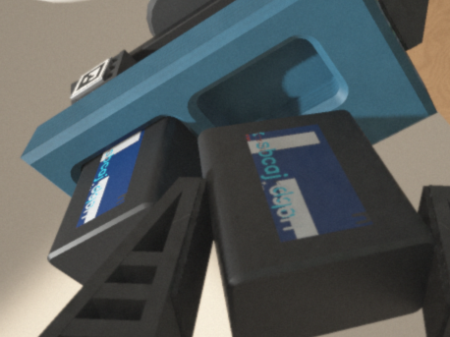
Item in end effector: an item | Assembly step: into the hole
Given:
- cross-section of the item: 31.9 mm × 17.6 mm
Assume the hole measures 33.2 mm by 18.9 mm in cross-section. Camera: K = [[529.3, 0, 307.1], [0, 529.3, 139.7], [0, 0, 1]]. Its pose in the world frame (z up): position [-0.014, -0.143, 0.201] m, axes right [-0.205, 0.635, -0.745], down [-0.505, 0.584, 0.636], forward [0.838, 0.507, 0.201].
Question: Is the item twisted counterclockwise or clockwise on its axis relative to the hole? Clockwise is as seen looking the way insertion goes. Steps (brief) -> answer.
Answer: Across its leading end, its midline runs from (204, 164) to (346, 141)
Matched to the hole, that would run from (219, 192) to (337, 111)
So it's rolled about 32° clockwise
Answer: clockwise

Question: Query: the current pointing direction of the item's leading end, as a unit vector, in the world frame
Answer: [1.00, -0.08, 0.02]

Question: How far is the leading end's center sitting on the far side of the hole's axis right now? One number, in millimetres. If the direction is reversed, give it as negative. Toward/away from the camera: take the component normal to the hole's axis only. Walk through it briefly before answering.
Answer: Leading end at (277, 152), hole at (268, 100)
Gap along the axis ≈ 23.4 mm
Pushed straight in, it lands at (275, 92)
Its miss has a component of 7.4 px toward the camera
Scale that way ≈ 3.43 px/mm
Offset = 7.4 / 3.43 = 2.2 mm
Answer: -2.2

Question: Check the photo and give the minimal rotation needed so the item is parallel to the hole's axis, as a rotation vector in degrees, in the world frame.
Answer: [1, 11, 4]

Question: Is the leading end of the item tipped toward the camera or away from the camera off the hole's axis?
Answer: away

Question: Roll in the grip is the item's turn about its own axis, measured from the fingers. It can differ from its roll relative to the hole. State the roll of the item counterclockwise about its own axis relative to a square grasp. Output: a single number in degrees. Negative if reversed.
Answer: 1

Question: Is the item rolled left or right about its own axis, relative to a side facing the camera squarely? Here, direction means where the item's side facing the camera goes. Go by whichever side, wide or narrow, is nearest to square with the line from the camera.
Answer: right

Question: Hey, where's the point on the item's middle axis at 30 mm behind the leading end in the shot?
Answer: (318, 253)

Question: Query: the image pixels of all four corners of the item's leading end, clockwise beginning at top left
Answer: (200, 130), (347, 109), (344, 171), (208, 194)

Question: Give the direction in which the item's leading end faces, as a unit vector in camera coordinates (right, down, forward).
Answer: [-0.27, -0.54, 0.80]

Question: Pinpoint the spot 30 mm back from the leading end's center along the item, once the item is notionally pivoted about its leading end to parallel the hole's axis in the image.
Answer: (282, 266)
